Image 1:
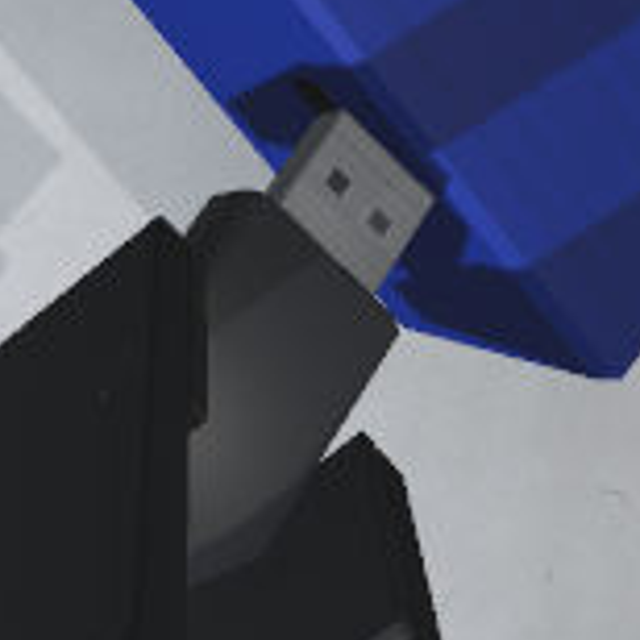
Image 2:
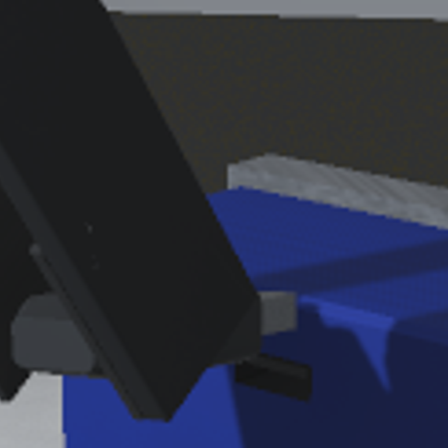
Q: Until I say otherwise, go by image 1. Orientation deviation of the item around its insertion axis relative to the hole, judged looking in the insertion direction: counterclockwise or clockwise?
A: counterclockwise
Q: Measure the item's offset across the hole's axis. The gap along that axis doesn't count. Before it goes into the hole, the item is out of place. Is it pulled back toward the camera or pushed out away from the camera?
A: Pulled back
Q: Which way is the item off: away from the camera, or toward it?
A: toward
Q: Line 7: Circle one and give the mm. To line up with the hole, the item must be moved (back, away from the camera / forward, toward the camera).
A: Back, away from the camera, 8.6 mm
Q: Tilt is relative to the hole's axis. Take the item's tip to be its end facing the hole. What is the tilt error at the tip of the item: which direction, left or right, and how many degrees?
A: Left, 6°
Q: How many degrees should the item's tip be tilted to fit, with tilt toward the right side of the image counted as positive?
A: 6°
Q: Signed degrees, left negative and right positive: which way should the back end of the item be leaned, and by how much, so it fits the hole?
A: -6°
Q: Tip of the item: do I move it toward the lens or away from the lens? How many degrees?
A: Toward the lens, 5°
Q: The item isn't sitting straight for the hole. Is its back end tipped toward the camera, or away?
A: Toward
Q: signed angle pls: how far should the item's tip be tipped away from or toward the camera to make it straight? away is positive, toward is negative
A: -5°
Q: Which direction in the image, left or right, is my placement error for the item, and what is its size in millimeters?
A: Right, 4.1 mm
